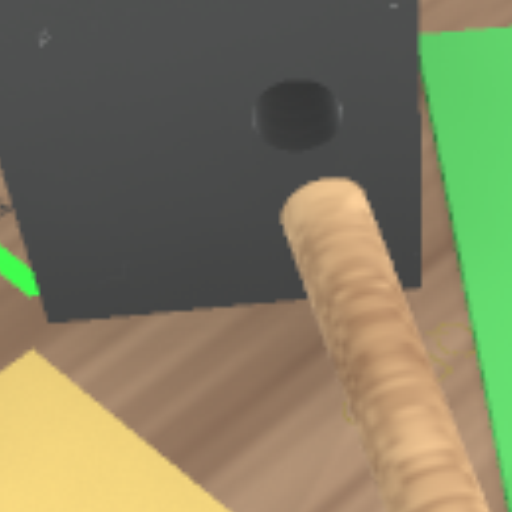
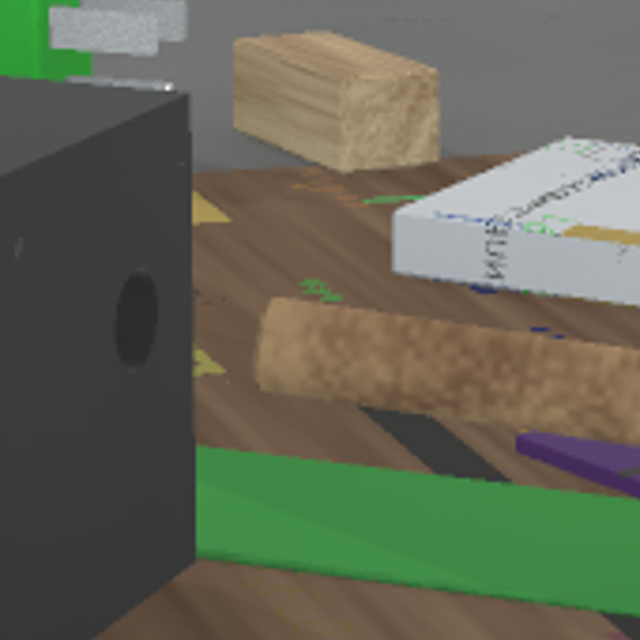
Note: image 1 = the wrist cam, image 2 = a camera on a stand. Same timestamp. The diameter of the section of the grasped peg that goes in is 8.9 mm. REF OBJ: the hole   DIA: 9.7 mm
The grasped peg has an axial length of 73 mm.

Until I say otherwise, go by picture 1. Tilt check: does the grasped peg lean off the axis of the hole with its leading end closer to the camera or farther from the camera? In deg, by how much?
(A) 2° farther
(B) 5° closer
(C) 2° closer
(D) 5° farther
B

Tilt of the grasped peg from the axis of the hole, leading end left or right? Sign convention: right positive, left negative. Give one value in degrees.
-11

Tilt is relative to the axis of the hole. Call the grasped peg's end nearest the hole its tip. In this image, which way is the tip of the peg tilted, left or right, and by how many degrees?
Left, 11 degrees

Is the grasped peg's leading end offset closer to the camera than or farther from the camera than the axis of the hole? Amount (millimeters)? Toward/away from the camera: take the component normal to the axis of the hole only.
Farther, 1.3 mm

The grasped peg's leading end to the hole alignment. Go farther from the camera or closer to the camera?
Closer

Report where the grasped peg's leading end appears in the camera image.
[322, 205]

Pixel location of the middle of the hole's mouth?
[297, 116]

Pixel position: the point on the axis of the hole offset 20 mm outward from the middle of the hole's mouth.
[312, 252]

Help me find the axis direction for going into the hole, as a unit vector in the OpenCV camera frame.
[-0.13, -0.81, 0.57]

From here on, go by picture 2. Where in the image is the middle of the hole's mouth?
[136, 320]

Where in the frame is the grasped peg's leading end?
[263, 343]

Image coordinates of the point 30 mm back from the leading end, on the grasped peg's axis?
[576, 389]

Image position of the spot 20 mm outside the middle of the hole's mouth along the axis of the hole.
[333, 342]

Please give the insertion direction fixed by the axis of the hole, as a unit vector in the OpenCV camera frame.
[-0.95, -0.14, 0.30]

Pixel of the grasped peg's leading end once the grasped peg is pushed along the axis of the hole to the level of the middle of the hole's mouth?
[143, 329]

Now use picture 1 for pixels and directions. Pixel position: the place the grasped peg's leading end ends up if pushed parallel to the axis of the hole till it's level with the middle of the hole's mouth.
[312, 124]
